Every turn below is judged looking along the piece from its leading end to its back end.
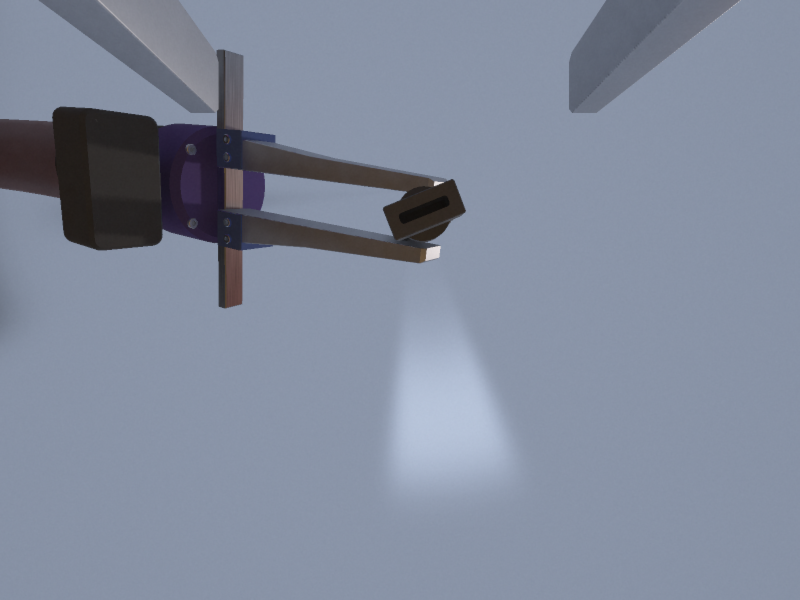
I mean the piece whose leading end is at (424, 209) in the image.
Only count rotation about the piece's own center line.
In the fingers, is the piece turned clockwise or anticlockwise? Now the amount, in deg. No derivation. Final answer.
anticlockwise, 28°
